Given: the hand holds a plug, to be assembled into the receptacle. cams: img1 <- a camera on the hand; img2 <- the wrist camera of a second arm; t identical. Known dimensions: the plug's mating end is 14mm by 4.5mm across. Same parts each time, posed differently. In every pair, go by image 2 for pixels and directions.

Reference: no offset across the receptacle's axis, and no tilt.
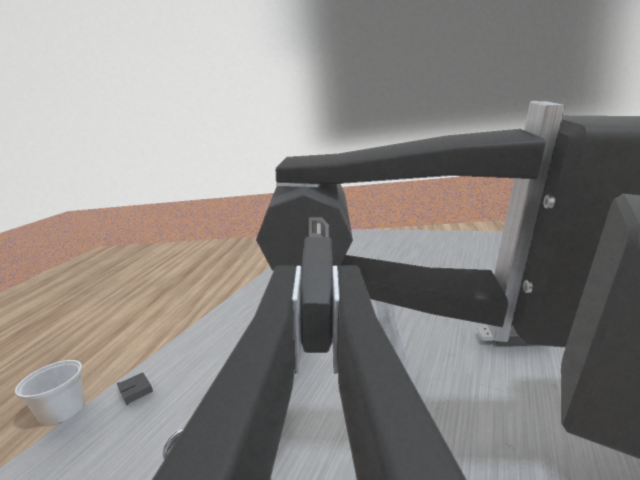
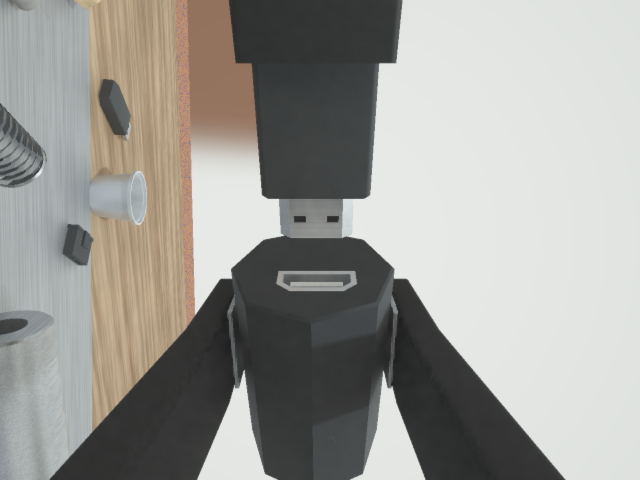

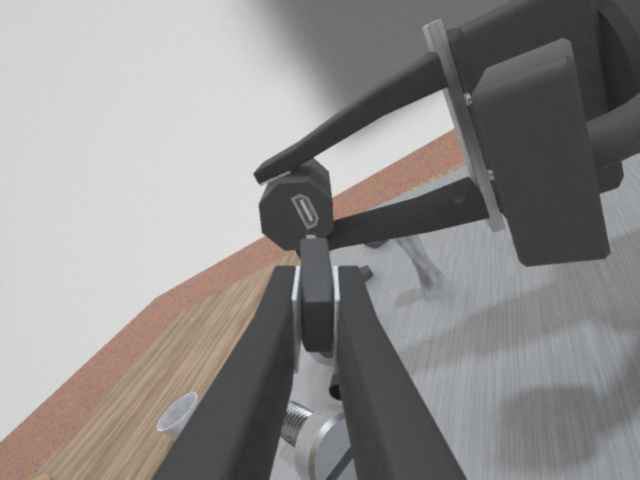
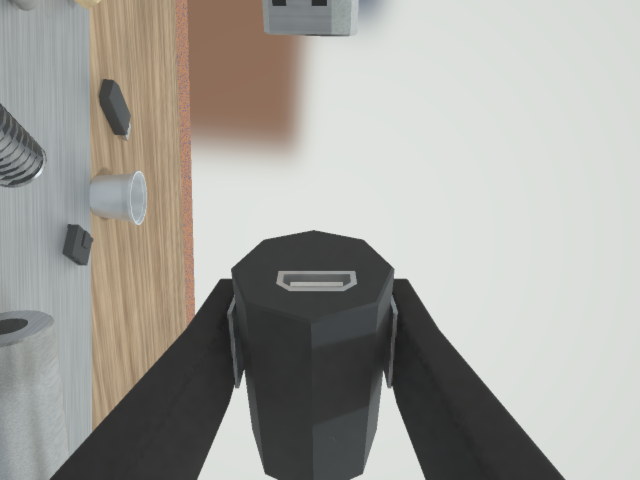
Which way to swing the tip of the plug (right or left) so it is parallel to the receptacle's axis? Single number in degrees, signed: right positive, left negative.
0

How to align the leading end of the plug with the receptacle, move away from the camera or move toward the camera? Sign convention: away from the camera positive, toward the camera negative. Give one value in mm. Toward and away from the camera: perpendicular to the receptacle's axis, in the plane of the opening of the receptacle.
3
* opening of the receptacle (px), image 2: [316, 280]
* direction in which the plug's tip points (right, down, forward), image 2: [0.00, 0.85, 0.52]

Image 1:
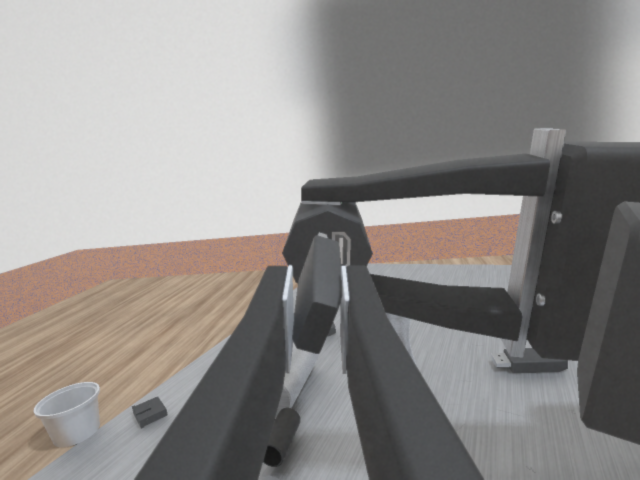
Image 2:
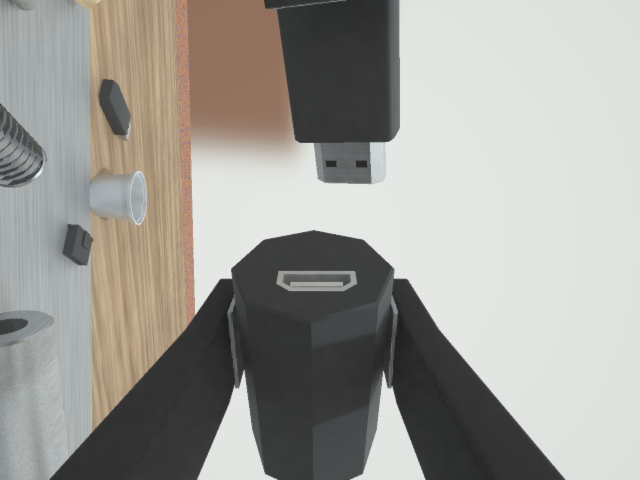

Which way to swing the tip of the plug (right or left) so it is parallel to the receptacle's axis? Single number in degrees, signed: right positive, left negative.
-6

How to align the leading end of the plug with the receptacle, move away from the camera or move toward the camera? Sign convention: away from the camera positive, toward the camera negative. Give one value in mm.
-9
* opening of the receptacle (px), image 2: [316, 280]
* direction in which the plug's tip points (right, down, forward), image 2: [0.11, 0.86, 0.50]

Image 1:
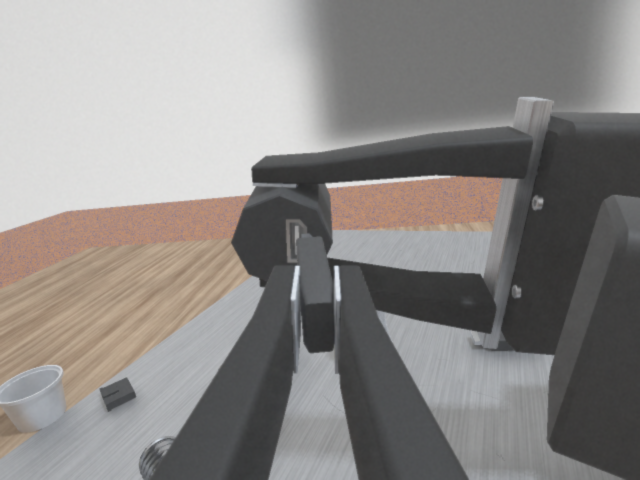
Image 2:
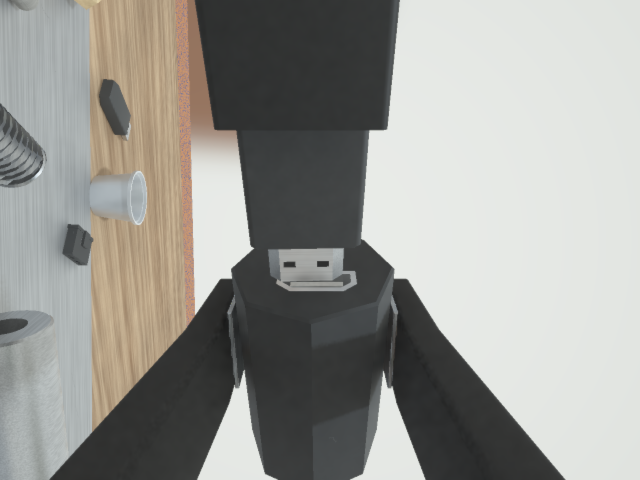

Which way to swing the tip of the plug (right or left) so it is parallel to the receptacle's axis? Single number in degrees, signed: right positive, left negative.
0

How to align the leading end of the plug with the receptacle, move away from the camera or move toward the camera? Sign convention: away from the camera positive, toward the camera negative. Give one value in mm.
4
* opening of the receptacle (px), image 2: [316, 280]
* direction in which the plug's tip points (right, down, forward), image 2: [0.00, 0.82, 0.57]

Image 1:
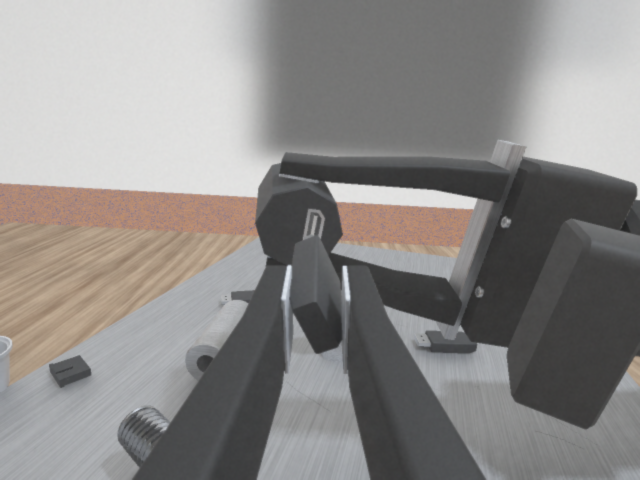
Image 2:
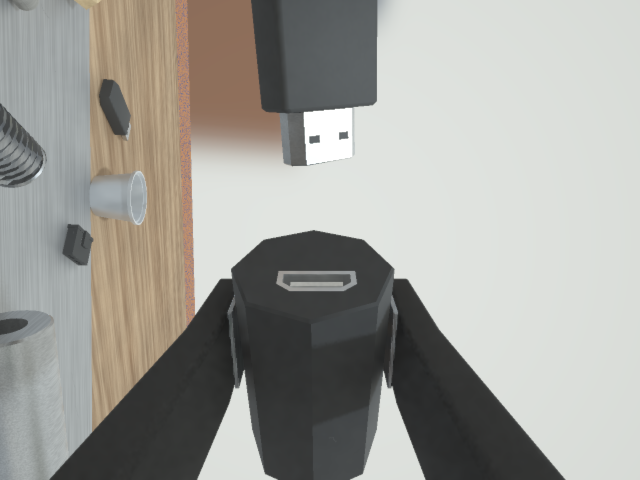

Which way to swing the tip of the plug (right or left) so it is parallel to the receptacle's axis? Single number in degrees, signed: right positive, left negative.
-3

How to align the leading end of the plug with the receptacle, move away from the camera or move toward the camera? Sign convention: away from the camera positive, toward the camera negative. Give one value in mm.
-1
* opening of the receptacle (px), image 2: [316, 280]
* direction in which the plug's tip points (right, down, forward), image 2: [0.05, 0.93, 0.37]

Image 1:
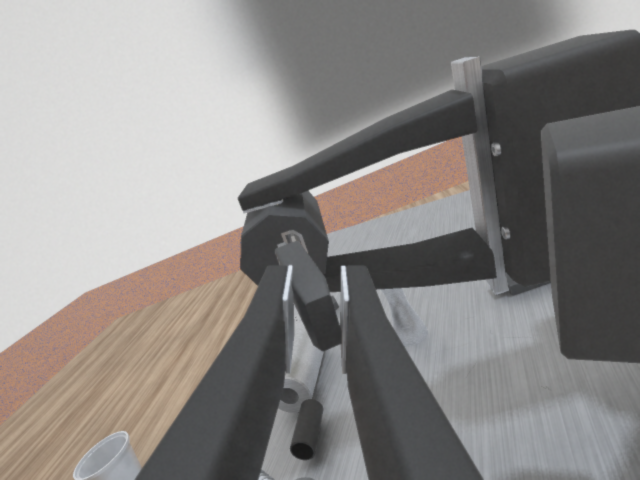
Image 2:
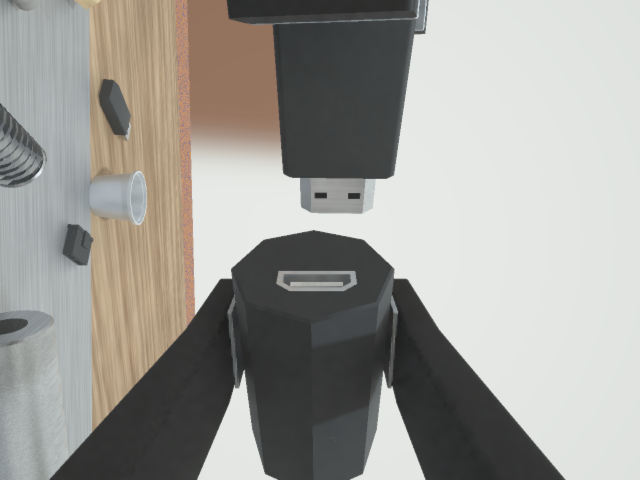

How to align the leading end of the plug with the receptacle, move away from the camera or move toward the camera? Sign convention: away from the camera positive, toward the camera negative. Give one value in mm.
-2
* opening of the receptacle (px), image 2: [316, 280]
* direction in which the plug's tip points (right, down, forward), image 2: [0.00, 0.76, 0.65]
